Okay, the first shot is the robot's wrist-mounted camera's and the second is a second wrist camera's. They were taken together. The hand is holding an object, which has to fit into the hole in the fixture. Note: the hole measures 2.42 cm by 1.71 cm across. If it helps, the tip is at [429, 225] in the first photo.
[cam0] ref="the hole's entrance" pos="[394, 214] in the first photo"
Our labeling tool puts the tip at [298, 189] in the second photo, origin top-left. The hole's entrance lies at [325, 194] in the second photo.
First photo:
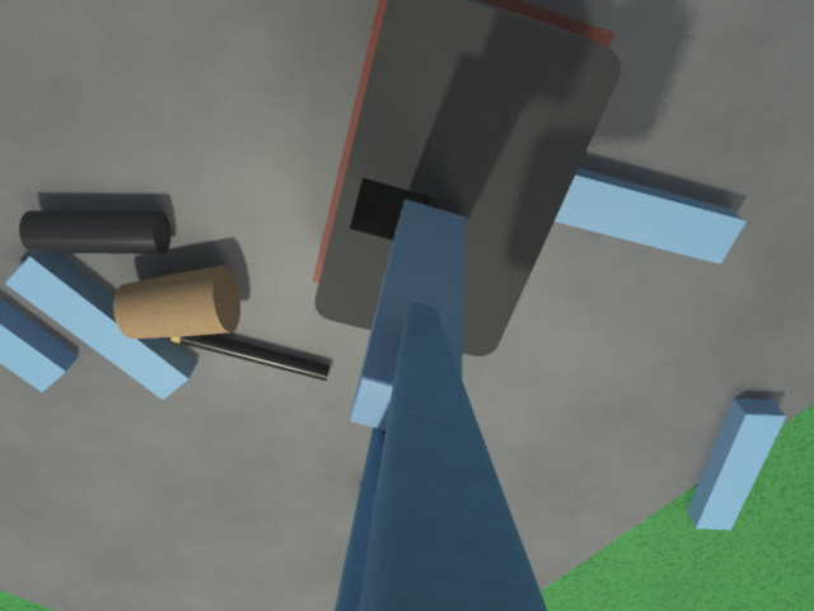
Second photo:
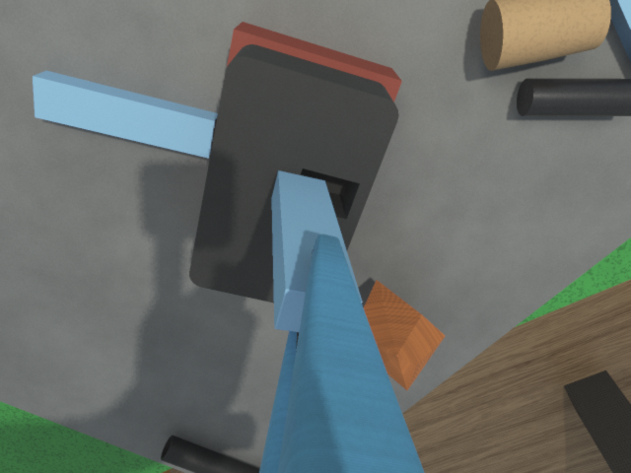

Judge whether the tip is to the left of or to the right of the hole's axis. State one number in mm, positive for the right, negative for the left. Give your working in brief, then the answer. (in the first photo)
Tip at [429, 225], hole at [394, 214]
Gap along the axis ≈ 1.2 mm
Pushed straight in, it lands at [429, 223]
Its miss has a component of 35.8 px to the right
Scale that way ≈ 3.25 px/mm
Offset = 35.8 / 3.25 = 11.0 mm
Answer: 11.0
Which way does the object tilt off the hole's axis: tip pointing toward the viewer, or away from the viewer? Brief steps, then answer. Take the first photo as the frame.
If it were straight, the object would be seen about 23° from end-on
It's seen about 26° from end-on
Its tail end leans 26 - 23 = 3° away from the viewer, so its tip points toward the viewer
Answer: toward
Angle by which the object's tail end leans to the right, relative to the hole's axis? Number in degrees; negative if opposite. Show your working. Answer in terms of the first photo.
Tip at [429, 225]
30 mm back along its center line: [422, 274]
If it were straight, that would be at [432, 270]
The difference has a component of 9.5 px to the left
At about 3.79 px/mm, that's 9.5 / 3.79 = 2.5 mm
Its tail end leans asin(2.5 / 30) = 5° that way, so its tip points to the right
Answer: -5
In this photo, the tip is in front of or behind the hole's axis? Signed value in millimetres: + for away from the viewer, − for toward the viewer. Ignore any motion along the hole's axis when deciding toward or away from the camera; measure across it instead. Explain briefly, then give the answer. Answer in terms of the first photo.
The first photo: tip at [429, 225], hole at [394, 214]
The second photo: tip at [298, 189], hole at [325, 194]
Let g be the gap along the axis, d the offset away from the first photo's camera, and s the offset to the right in the first photo
s ≈ 11.0 mm
In the first photo it looks 2.4 mm out along the axis: 0.37 g + 0.92 d - 0.08 s = 2.4
In the second photo it looks -2.9 mm out along the axis: 0.44 g - 0.9 d - 0.07 s = -2.9
Solving: g = 1.3 mm, d = 3.0 mm
Answer: 3.0
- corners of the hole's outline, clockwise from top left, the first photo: [362, 177], [440, 199], [423, 248], [349, 228]
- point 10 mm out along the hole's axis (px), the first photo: [393, 227]
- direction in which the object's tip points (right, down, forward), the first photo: [0.09, -0.55, 0.83]
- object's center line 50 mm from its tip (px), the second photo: [307, 251]
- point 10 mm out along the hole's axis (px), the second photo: [325, 205]
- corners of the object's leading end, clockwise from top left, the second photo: [278, 170], [324, 180], [317, 207], [271, 198]
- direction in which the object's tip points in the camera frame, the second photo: [-0.09, -0.47, 0.88]
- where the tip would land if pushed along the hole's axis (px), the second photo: [298, 188]
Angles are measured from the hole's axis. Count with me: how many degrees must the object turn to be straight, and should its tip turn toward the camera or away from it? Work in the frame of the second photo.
3 degrees, toward the camera.
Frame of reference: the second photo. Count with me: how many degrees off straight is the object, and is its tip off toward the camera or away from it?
3 degrees, away from the camera.
